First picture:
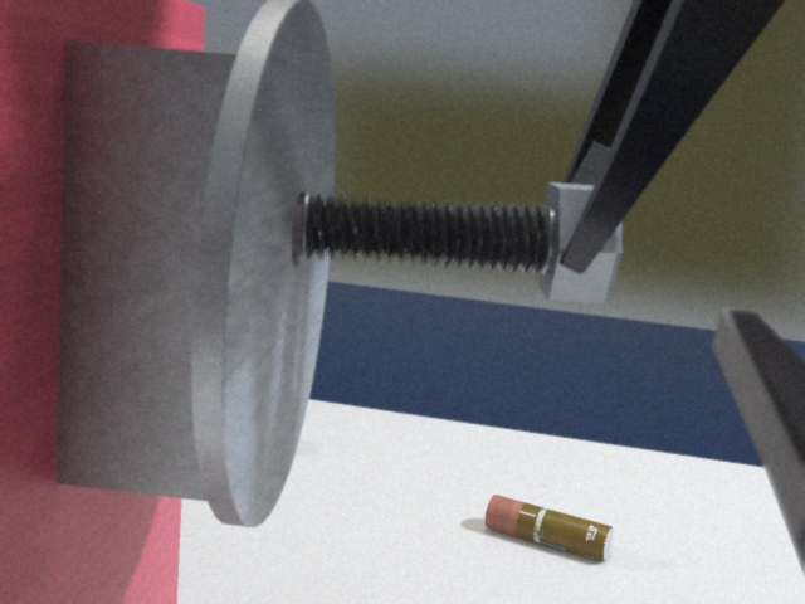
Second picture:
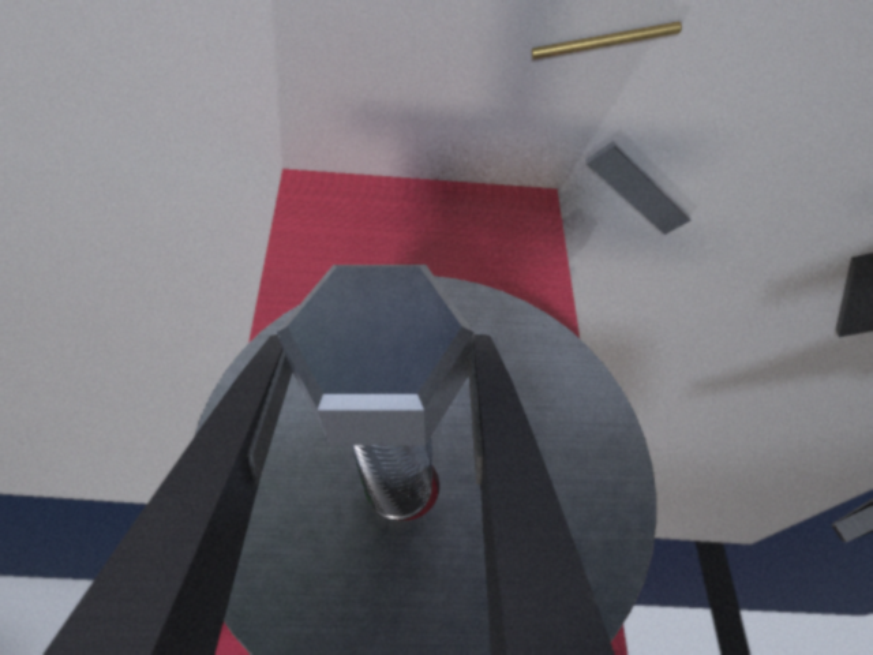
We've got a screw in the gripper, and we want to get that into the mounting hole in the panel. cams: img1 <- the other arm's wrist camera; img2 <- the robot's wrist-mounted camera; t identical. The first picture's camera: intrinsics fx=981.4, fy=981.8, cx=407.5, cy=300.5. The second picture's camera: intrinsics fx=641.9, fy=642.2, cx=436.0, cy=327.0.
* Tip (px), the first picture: [304, 225]
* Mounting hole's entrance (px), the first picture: [299, 229]
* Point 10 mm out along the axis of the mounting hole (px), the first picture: [334, 233]
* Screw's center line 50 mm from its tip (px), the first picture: [480, 236]
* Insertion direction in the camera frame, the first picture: [-0.99, -0.10, 0.06]
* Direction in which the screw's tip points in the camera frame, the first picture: [-1.00, -0.06, -0.03]
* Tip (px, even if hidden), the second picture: [398, 487]
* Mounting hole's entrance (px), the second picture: [403, 484]
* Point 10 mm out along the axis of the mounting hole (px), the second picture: [405, 472]
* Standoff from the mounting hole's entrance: 1 mm
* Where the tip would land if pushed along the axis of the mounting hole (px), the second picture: [398, 488]
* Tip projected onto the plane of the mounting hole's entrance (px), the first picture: [300, 224]
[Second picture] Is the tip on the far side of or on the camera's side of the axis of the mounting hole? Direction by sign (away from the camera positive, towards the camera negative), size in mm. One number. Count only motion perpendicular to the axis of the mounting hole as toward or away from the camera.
-1
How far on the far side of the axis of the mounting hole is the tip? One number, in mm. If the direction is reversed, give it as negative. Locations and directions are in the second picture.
-1
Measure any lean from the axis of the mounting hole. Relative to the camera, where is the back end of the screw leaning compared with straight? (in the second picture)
Toward the camera
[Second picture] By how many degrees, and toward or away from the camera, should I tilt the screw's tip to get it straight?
2 degrees, toward the camera.
